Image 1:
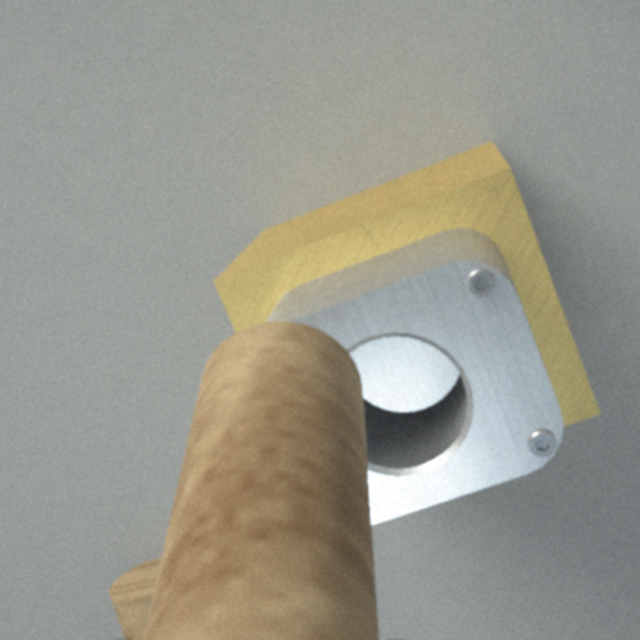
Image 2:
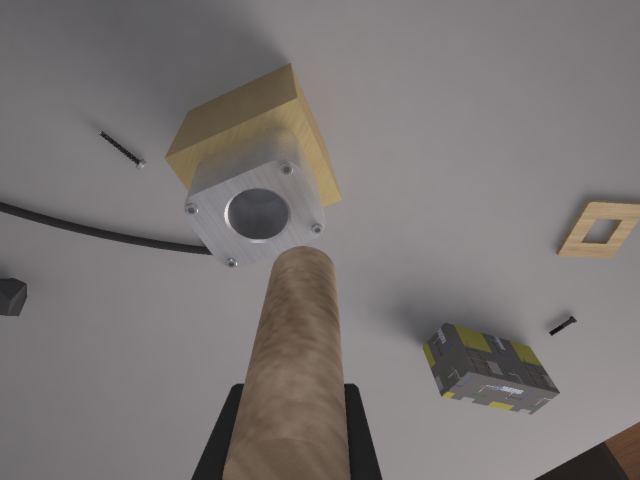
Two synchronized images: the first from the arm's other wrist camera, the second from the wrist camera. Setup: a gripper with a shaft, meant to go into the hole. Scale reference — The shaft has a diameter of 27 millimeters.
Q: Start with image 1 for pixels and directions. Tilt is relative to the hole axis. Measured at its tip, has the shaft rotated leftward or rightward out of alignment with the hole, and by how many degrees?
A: Leftward, 9°
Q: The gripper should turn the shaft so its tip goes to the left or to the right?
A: So the tip goes to the right.
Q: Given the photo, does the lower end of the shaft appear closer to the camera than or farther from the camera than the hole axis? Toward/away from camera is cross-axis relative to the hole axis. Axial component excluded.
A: closer
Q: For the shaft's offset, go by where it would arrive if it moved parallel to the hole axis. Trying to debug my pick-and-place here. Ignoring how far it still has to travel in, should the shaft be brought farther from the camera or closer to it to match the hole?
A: Farther
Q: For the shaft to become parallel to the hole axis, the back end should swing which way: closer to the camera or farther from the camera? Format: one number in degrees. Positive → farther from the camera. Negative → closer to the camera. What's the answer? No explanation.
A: -10
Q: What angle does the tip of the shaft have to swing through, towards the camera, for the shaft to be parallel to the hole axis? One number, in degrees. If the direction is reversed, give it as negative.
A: -10
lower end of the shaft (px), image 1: (281, 393)
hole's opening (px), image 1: (396, 405)
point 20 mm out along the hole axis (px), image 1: (392, 444)
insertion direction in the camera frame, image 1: [0.11, -0.23, 0.97]
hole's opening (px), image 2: (258, 216)
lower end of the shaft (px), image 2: (303, 275)
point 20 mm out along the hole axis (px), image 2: (257, 243)
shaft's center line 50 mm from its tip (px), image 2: (297, 357)
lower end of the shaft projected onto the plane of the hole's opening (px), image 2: (299, 235)
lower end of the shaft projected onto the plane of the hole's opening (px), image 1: (303, 345)
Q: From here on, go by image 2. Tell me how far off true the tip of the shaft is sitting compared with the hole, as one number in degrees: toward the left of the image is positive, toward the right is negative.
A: -6°
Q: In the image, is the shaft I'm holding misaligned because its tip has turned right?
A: Yes
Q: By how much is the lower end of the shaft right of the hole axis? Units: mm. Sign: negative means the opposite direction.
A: 18.7
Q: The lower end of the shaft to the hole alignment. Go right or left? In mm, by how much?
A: left, 18.7 mm
